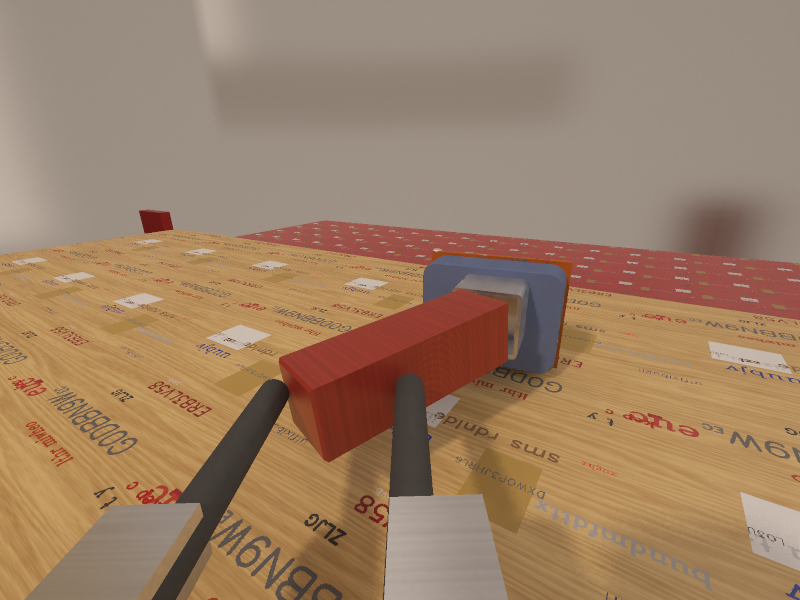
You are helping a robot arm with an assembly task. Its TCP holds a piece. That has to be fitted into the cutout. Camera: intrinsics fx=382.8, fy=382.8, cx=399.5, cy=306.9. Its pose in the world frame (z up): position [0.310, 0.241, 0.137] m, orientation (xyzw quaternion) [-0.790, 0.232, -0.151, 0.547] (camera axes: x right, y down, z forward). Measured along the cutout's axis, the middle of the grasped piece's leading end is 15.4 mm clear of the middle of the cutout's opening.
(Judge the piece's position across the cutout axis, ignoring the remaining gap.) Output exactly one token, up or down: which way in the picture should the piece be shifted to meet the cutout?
down
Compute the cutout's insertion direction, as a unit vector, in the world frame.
[0.84, 0.55, 0.00]
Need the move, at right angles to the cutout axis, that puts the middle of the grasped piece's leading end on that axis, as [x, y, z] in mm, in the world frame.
[-2.0, 3.0, -7.0]
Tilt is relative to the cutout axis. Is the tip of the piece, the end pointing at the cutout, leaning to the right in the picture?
Yes
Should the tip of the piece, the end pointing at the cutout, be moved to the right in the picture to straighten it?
No
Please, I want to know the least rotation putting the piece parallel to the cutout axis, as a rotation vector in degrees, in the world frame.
[-2, 4, 29]
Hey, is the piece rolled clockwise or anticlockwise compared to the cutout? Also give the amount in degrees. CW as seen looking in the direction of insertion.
3° anticlockwise
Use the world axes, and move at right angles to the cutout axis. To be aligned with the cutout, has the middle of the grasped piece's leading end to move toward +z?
no
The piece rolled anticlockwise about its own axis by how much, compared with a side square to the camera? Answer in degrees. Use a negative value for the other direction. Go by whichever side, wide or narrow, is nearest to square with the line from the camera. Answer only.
-35
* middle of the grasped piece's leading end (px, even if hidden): (484, 323)
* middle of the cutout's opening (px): (483, 323)
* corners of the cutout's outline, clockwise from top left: (456, 291), (517, 299), (511, 355), (454, 345)
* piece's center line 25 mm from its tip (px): (450, 339)
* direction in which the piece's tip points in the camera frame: [0.80, -0.29, 0.53]
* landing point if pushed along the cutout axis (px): (491, 313)
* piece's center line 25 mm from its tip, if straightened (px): (473, 342)
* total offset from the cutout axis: 7.9 mm
